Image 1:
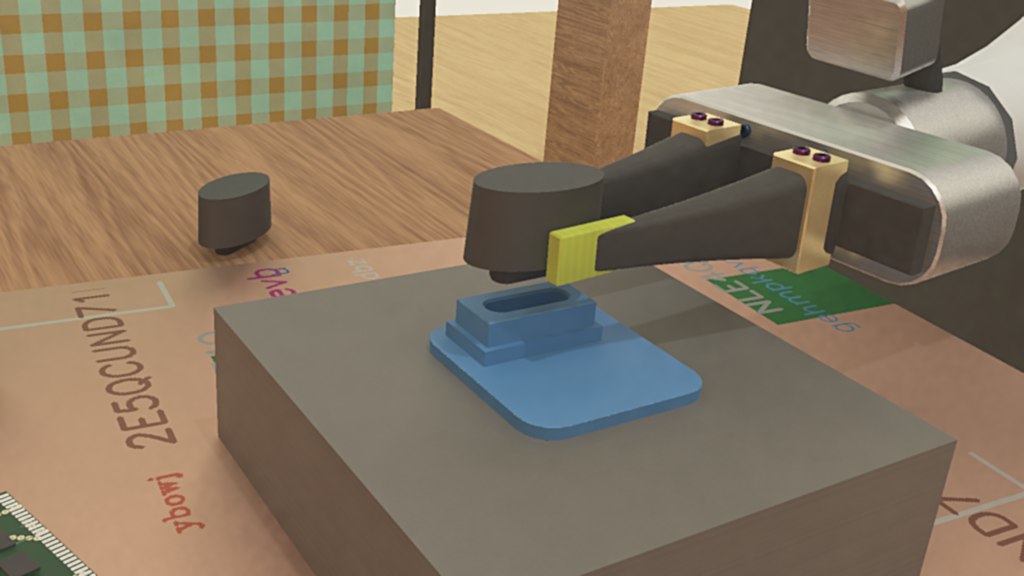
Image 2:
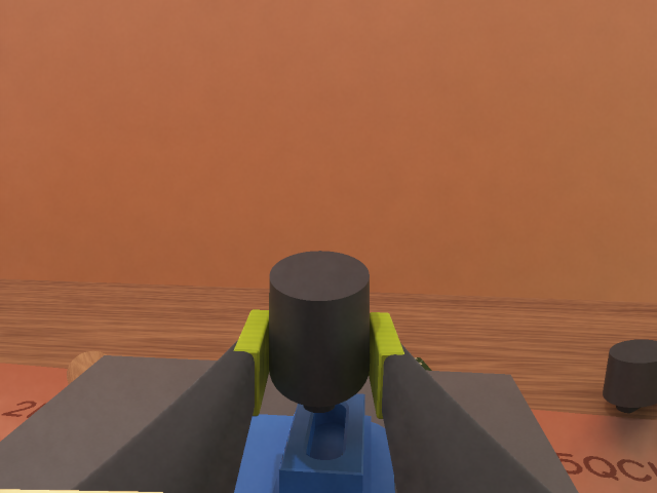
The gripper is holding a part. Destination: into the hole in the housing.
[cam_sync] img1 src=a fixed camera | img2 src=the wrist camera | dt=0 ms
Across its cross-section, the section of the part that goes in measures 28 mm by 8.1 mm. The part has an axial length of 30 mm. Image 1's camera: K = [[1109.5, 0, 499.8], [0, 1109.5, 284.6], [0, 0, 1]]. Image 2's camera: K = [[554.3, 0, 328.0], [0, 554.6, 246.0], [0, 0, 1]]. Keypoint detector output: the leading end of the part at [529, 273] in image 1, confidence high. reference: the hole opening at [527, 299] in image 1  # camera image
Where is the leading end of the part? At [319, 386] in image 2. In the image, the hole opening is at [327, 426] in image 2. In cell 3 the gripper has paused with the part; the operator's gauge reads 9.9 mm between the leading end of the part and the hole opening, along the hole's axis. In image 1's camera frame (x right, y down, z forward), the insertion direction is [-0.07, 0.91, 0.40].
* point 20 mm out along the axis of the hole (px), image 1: [533, 238]
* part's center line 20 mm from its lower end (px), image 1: [536, 210]
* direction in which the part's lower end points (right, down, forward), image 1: [-0.10, 0.91, 0.40]
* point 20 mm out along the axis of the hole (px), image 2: [329, 352]
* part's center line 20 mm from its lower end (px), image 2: [319, 311]
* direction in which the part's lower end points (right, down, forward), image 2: [0.00, 0.97, 0.22]
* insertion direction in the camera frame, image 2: [-0.02, 0.98, 0.20]
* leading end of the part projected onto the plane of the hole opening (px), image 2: [319, 421]
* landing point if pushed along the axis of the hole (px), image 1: [526, 304]
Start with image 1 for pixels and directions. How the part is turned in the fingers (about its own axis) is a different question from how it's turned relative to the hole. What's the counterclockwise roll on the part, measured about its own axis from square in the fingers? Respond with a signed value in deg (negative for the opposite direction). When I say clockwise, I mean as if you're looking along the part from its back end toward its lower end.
0
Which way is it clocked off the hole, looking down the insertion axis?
Counterclockwise
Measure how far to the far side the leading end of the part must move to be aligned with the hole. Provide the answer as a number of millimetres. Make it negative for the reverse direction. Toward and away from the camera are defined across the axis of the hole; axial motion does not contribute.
3.1
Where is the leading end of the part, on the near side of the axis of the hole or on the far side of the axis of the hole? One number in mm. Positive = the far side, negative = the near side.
-3.1
